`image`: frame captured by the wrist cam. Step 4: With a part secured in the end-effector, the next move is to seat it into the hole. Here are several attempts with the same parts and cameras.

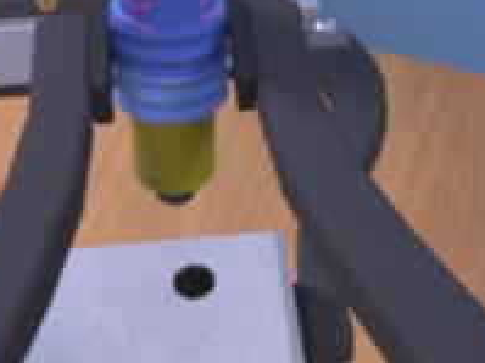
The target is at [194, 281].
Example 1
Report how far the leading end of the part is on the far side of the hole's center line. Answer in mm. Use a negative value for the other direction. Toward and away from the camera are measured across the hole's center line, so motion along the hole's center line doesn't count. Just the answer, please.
0

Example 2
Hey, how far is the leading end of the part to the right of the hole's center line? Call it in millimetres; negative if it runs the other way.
-2

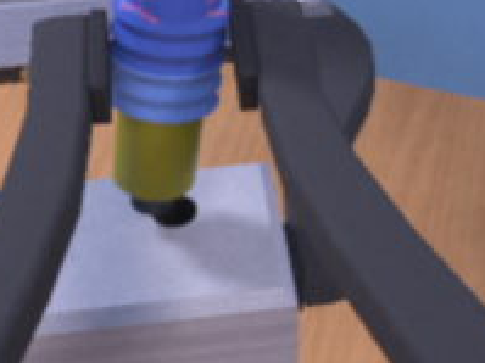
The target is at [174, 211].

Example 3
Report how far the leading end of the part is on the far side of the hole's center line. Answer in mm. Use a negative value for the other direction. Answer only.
-1

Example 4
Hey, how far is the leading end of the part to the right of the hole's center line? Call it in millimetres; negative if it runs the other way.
-3

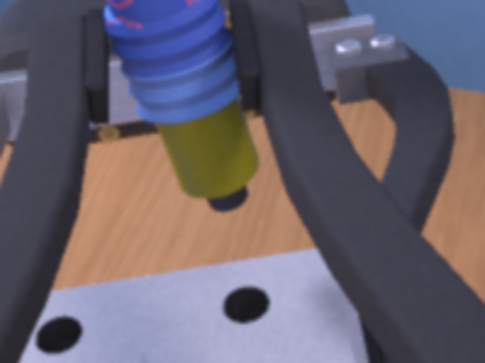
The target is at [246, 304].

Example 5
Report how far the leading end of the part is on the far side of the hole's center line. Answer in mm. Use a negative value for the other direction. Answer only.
+9

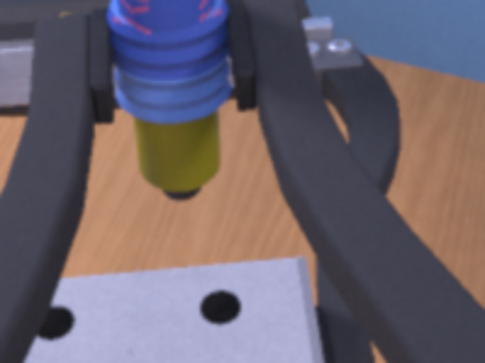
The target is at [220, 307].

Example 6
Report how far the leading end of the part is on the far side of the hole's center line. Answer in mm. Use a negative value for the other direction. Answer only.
0

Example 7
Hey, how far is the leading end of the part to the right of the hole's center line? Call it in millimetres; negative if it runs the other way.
-4

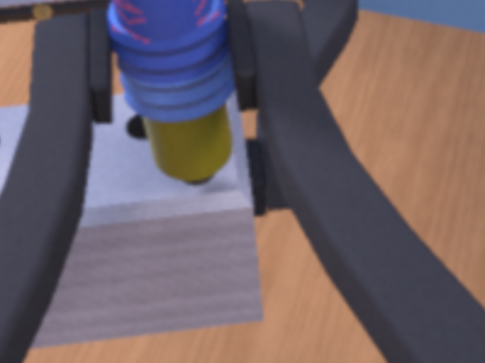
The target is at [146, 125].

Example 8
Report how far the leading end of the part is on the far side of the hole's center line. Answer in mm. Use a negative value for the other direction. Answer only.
-14

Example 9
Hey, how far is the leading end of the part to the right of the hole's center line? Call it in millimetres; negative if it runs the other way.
+6

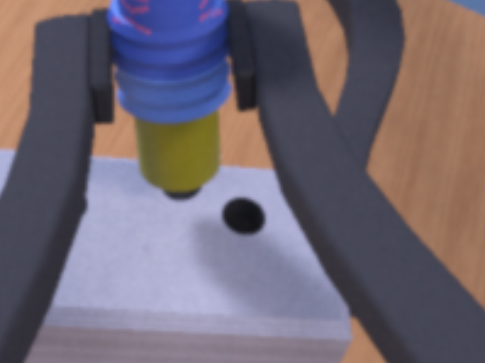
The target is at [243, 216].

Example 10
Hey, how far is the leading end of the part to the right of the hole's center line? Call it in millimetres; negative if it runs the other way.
-10

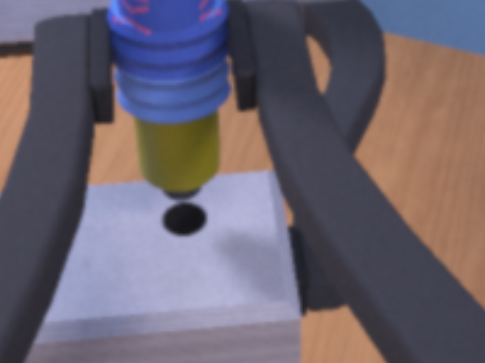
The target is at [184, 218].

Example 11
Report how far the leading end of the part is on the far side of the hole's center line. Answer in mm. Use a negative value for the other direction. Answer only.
0

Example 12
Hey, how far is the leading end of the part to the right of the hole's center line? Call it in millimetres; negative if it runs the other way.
0

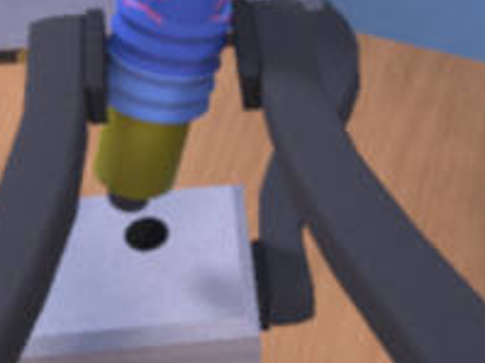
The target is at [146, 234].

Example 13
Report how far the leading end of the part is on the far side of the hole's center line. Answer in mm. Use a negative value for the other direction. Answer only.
-2

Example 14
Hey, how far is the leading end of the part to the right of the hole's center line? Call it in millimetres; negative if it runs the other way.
-2
